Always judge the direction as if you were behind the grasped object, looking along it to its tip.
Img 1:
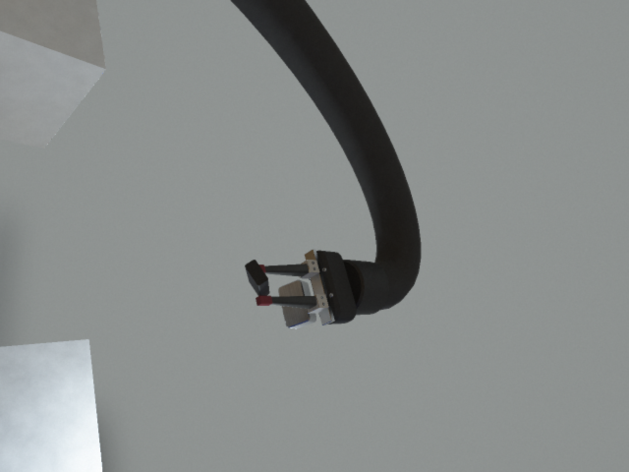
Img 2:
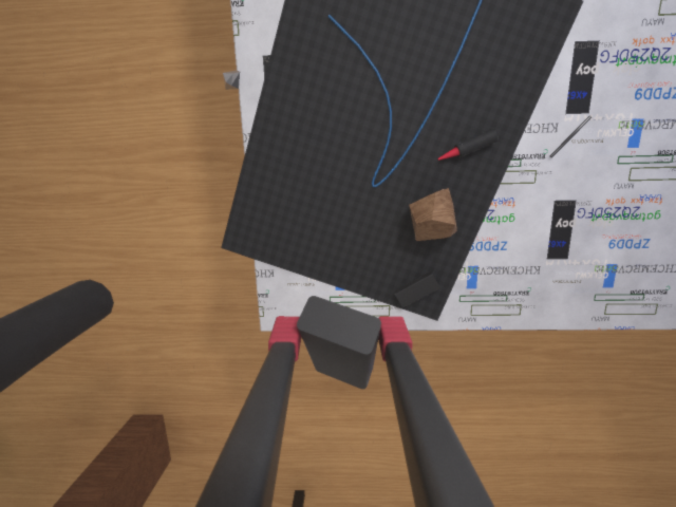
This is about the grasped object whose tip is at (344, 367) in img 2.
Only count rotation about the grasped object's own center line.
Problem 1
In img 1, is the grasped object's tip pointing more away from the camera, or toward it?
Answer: toward

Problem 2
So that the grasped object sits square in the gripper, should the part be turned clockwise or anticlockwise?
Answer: anticlockwise
